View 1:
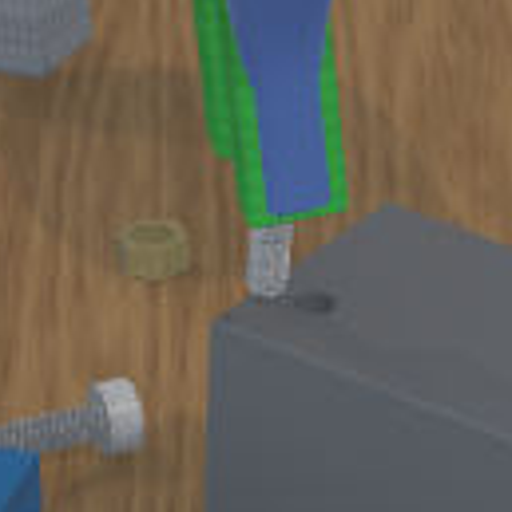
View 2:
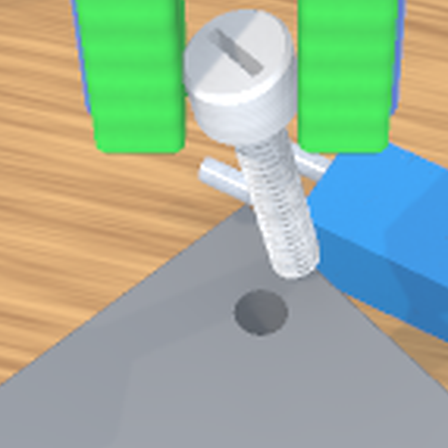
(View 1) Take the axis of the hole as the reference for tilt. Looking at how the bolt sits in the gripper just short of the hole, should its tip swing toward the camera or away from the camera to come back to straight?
Its tip should swing 12° toward the camera.
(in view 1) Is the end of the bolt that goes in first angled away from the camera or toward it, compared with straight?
away
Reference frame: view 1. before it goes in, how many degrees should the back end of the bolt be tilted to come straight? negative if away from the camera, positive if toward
-12°
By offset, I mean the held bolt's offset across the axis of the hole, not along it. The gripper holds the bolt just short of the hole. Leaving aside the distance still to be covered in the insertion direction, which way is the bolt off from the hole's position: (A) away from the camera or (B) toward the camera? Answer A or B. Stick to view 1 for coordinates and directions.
A
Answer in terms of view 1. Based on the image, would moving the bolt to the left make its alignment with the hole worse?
Yes
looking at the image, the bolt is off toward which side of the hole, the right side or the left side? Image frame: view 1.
the left side
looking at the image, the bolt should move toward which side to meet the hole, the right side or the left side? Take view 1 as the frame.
the right side
